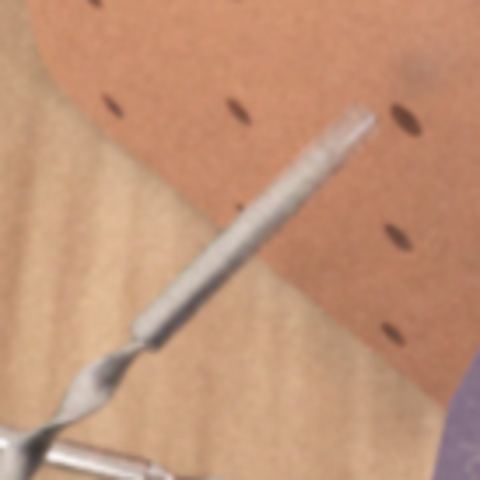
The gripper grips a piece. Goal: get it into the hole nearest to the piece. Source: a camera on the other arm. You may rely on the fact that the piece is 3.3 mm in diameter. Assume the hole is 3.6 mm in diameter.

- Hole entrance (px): (405, 120)
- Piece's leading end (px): (367, 114)
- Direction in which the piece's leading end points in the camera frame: [0.67, -0.69, 0.27]
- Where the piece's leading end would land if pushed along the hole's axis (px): (388, 94)
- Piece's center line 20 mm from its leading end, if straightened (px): (199, 270)

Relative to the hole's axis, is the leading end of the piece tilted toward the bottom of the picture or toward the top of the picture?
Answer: Up

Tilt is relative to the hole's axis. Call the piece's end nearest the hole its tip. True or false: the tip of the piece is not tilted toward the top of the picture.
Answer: False

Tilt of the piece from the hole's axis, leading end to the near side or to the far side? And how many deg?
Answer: 7° to the near side

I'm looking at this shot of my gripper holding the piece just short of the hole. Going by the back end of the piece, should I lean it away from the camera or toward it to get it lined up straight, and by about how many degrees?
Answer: Toward the camera, 7°

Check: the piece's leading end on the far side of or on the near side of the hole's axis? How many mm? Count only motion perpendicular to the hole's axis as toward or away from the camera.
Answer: 1.0 mm to the near side
